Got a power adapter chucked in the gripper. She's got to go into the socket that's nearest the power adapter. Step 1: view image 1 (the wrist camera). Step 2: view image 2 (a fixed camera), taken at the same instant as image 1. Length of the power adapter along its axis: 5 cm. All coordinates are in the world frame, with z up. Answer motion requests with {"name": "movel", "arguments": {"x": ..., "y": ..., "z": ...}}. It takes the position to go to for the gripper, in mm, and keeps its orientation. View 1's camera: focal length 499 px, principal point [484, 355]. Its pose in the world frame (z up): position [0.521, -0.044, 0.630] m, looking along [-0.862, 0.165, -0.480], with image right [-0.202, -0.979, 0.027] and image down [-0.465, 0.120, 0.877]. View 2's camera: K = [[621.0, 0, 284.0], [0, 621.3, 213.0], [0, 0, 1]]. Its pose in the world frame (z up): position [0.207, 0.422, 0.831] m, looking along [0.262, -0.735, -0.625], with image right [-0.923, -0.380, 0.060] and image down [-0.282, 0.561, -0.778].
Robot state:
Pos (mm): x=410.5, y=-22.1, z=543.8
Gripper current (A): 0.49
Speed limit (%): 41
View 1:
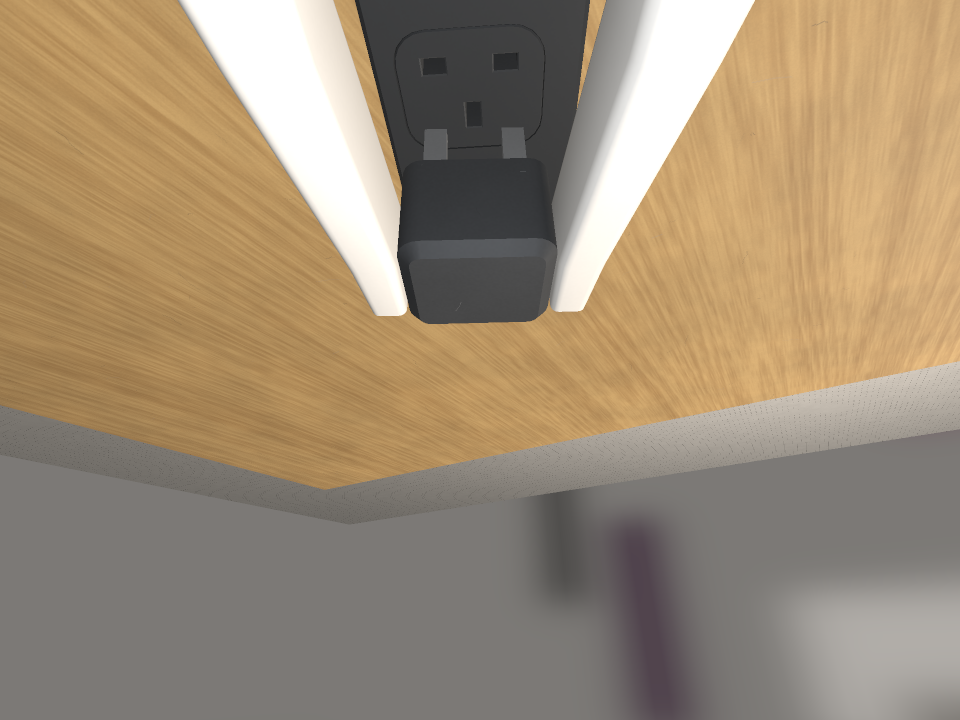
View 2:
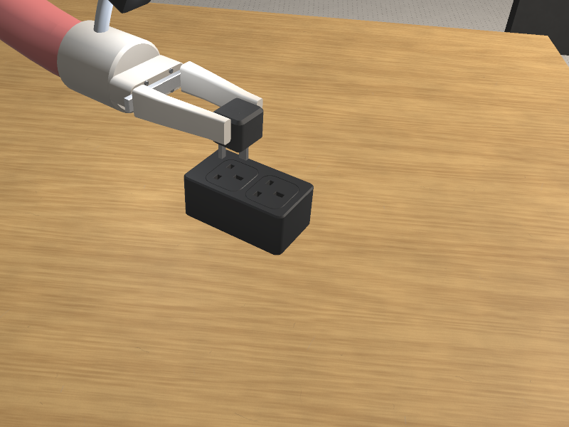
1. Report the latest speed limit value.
41%
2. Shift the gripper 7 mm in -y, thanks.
{"name": "movel", "arguments": {"x": 410.5, "y": -29.1, "z": 543.8}}
